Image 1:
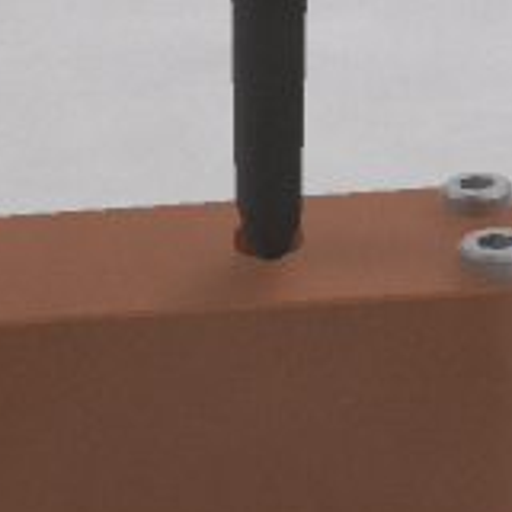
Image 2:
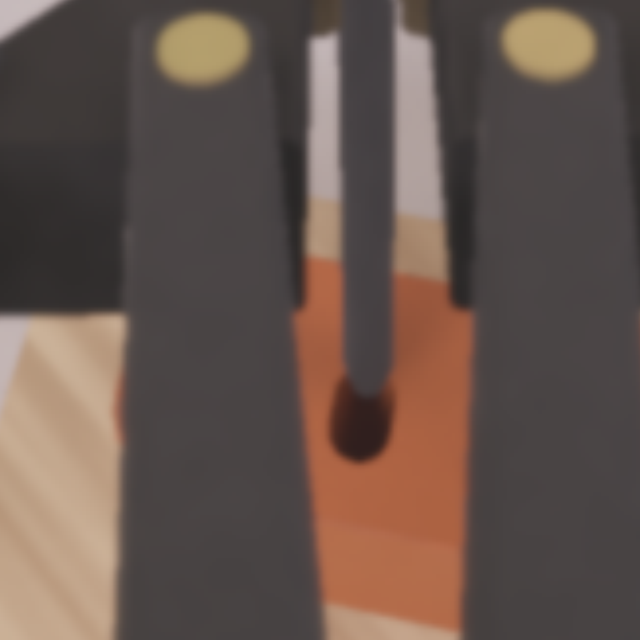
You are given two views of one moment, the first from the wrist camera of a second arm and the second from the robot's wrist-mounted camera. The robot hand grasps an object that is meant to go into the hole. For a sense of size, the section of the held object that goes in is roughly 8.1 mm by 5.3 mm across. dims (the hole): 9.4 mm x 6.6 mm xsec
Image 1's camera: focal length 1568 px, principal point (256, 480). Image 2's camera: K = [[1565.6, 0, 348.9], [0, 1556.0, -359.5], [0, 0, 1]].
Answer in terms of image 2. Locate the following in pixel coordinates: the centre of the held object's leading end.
(368, 375)

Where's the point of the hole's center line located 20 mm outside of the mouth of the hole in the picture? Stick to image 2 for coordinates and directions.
(358, 347)

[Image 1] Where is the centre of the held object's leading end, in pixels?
(267, 242)

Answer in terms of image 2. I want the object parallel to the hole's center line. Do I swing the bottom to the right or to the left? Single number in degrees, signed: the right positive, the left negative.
1.4

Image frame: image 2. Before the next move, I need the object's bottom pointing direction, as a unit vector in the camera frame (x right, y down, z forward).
[0.01, 0.89, 0.46]

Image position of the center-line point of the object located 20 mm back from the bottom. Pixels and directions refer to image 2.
(367, 236)

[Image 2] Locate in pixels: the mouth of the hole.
(362, 413)

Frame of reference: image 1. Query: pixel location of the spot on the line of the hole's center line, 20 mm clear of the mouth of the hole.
(253, 22)

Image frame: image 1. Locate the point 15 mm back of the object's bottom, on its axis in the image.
(268, 109)

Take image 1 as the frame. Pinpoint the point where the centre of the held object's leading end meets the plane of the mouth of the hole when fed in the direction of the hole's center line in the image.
(268, 251)

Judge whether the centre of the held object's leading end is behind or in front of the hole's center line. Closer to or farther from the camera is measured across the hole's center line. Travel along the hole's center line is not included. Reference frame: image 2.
Behind

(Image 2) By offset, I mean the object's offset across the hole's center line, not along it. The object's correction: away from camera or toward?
Toward the camera.

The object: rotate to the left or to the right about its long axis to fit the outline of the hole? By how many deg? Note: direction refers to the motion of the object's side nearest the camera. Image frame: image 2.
12.0 degrees left

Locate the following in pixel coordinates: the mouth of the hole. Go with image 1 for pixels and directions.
(268, 237)

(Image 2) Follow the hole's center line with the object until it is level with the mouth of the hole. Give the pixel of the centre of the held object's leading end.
(368, 378)

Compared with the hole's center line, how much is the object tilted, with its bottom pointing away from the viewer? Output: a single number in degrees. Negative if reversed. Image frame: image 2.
-20.5

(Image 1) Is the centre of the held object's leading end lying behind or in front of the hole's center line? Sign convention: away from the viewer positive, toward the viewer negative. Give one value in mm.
-3.5

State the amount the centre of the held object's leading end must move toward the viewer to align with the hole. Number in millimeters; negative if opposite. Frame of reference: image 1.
-3.5
